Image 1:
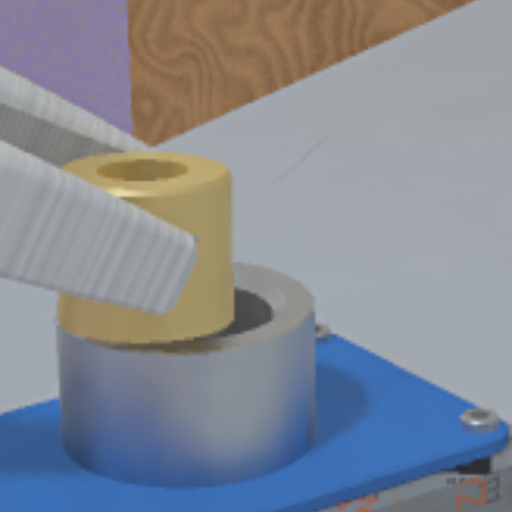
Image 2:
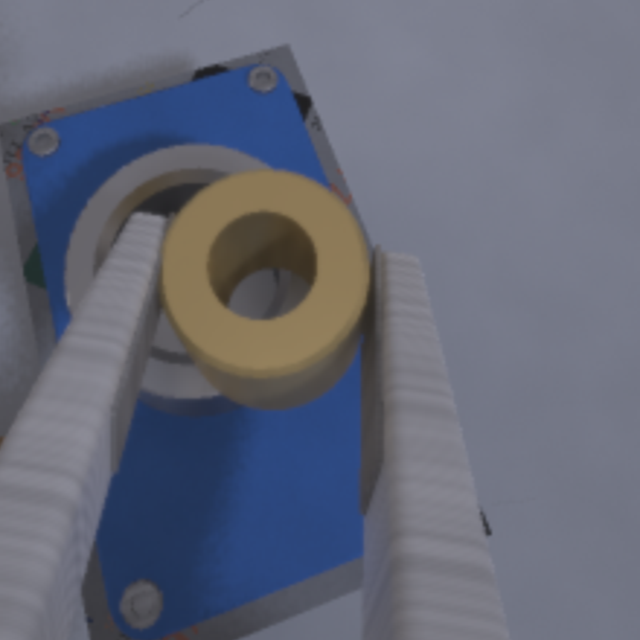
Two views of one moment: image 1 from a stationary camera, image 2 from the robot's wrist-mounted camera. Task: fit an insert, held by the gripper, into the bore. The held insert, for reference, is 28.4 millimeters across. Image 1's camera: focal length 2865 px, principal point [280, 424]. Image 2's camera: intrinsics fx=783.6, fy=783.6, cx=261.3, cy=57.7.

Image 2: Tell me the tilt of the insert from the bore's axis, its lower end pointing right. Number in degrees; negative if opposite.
5
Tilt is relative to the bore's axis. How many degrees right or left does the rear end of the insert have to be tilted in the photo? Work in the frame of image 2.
5° right.
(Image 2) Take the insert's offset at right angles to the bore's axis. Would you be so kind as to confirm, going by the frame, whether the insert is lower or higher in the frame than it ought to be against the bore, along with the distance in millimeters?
Lower, 9.7 mm
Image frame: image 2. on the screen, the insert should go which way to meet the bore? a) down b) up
b
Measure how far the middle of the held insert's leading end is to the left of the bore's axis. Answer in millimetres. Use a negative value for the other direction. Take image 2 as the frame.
-13.3
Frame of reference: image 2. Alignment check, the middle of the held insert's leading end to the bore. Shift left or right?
Left
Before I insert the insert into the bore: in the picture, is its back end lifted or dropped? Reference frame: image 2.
Lifted
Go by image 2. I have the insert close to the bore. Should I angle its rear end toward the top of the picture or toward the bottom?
Bottom
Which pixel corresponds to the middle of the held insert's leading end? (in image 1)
[146, 317]
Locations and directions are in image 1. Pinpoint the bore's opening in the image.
[184, 303]
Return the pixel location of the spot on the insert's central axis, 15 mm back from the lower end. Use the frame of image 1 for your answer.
[144, 227]
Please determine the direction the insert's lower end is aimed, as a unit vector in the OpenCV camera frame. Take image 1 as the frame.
[0.01, 0.95, 0.31]
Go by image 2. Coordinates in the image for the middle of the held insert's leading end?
[273, 313]
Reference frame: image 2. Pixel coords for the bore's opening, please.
[193, 260]
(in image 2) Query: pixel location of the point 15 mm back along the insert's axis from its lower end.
[266, 285]
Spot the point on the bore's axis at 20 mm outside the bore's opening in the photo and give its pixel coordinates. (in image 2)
[185, 220]
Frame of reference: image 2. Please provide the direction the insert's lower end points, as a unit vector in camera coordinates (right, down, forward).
[0.07, 0.55, 0.83]
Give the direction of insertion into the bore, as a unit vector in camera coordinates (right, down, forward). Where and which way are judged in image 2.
[-0.01, 0.51, 0.86]
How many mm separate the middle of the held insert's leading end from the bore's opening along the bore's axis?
3.8 mm
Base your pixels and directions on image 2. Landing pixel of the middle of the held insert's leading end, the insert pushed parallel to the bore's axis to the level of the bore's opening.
[272, 319]
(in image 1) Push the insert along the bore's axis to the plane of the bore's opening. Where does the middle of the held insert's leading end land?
[146, 339]
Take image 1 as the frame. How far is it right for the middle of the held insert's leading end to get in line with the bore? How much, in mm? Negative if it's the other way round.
6.4
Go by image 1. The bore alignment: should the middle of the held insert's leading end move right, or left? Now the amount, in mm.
6.4 mm right
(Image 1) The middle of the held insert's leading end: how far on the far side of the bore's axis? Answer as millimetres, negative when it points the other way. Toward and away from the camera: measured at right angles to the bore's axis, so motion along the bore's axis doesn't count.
-15.2
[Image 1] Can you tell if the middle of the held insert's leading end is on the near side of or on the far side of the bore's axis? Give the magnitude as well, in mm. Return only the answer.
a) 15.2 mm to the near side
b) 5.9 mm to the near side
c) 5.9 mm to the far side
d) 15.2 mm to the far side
a
